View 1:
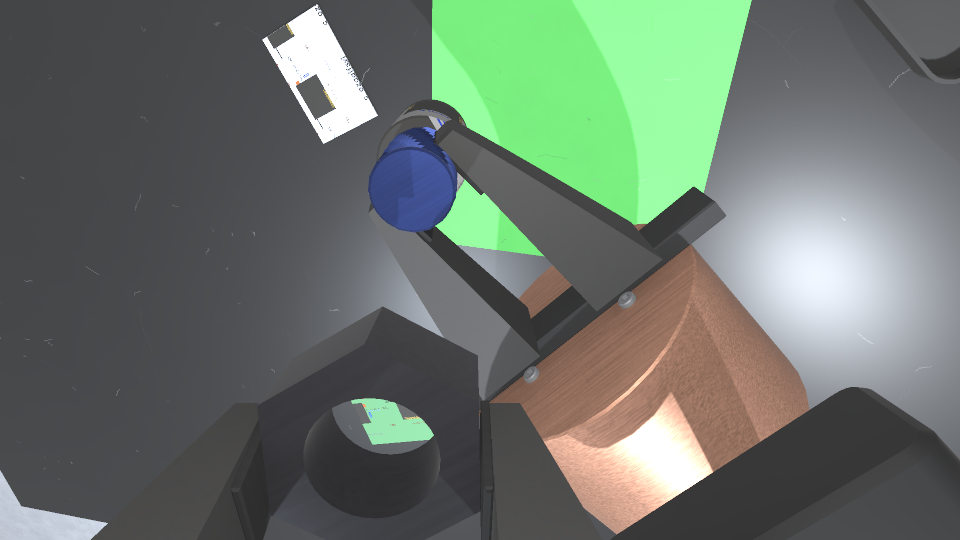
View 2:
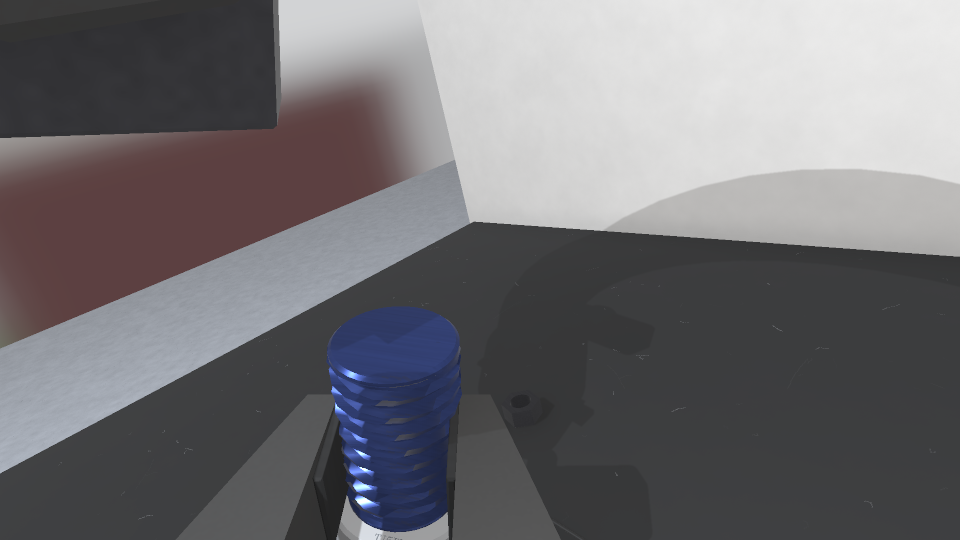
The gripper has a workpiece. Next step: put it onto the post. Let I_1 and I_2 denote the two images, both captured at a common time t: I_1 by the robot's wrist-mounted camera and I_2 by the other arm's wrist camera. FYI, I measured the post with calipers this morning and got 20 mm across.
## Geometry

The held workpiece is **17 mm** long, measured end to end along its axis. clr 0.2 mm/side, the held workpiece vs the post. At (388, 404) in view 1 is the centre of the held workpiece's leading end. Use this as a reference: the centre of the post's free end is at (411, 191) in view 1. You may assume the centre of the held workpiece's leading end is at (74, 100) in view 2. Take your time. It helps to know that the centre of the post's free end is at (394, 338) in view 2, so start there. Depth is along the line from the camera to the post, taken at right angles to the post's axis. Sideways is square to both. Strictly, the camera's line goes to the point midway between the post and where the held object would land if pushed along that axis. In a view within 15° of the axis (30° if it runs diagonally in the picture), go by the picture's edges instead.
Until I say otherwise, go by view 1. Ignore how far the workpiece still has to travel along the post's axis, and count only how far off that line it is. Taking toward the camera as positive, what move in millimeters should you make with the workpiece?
29 mm
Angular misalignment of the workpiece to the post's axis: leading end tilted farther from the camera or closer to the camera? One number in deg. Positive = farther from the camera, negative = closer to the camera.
7
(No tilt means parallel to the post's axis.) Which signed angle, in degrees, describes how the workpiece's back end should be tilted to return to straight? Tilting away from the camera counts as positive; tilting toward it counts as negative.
+7°
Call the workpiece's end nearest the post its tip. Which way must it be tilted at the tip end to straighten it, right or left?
left
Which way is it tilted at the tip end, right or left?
right
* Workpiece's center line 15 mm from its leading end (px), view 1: (374, 452)
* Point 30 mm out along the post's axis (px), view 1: (395, 235)
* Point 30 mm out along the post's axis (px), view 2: (379, 133)
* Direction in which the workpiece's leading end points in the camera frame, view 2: [-0.10, 0.92, 0.37]
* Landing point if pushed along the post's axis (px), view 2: (182, 436)
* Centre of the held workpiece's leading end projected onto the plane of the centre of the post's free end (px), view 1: (409, 309)
